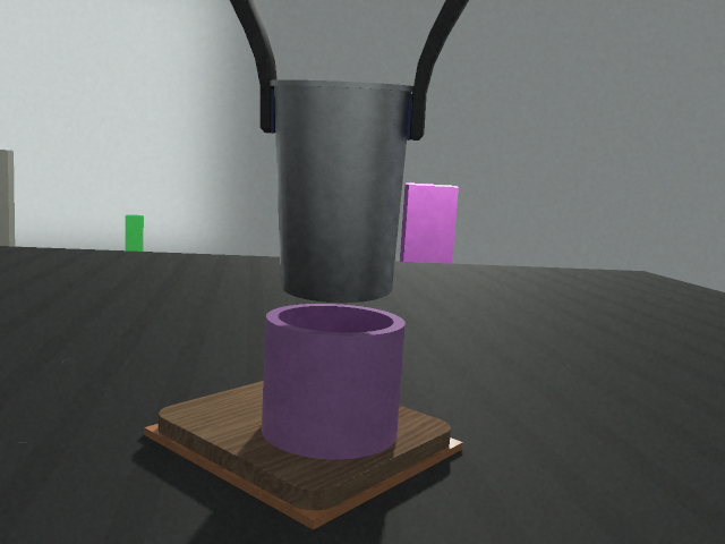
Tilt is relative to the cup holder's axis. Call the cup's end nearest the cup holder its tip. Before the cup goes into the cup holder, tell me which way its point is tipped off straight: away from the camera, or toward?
Away
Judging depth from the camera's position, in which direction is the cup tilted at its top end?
Toward the camera's position
